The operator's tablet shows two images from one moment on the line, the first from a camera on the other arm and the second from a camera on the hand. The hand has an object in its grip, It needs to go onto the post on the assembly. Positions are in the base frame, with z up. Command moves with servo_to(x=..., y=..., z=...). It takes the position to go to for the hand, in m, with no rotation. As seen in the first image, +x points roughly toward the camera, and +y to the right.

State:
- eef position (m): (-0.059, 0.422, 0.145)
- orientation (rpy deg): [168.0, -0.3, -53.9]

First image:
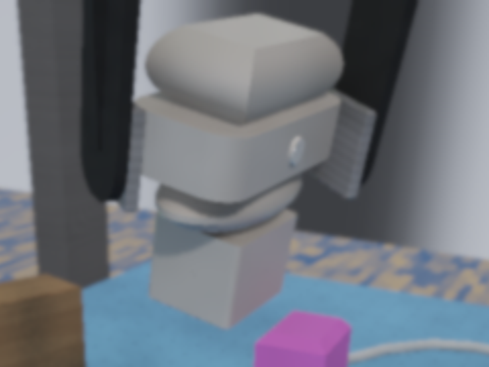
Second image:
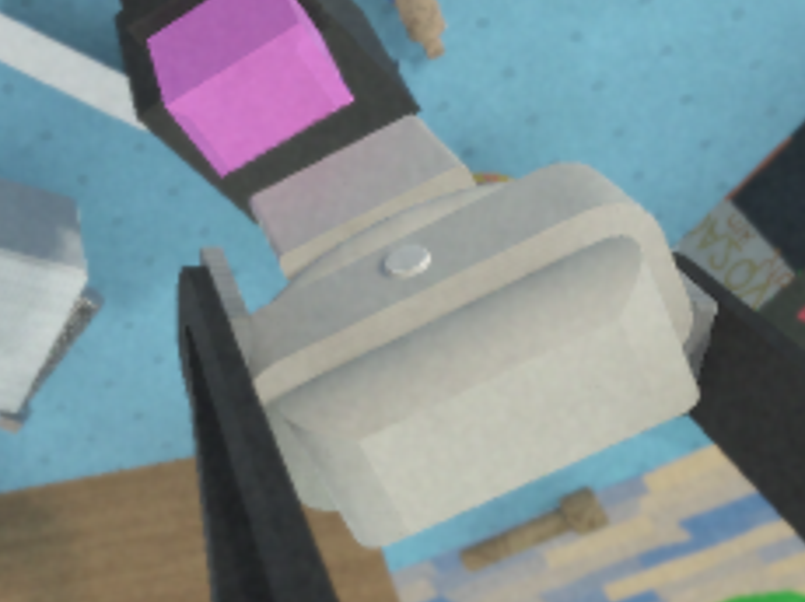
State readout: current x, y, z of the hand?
(-0.059, 0.422, 0.145)
